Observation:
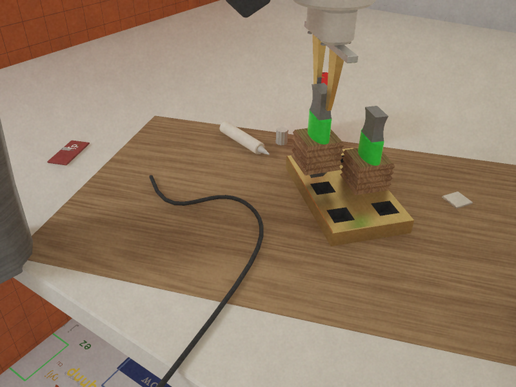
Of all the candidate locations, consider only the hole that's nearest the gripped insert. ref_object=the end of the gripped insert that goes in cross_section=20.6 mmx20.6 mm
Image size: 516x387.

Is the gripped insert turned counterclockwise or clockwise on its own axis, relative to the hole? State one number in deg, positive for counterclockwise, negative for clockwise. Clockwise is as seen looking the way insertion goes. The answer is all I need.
2

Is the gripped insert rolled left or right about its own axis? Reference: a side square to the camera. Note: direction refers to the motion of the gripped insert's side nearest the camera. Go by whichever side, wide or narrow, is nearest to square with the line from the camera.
Right

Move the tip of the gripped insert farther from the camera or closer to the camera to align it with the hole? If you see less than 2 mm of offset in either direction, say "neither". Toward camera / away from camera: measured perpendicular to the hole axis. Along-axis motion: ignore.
Closer

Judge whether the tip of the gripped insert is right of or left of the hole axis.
Left

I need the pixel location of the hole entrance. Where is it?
(322, 187)

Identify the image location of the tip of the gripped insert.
(314, 173)

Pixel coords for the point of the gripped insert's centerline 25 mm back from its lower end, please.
(316, 153)

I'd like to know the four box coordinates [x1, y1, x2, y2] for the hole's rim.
[310, 181, 336, 194]

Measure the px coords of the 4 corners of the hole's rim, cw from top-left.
(310, 183), (328, 181), (336, 192), (316, 194)

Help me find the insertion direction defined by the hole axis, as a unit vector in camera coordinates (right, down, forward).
[-0.01, 0.82, 0.57]

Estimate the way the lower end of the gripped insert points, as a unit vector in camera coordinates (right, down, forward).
[-0.01, 0.82, 0.57]

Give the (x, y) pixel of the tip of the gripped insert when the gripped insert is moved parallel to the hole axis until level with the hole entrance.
(313, 180)

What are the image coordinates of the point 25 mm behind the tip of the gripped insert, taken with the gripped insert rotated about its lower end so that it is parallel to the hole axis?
(316, 153)
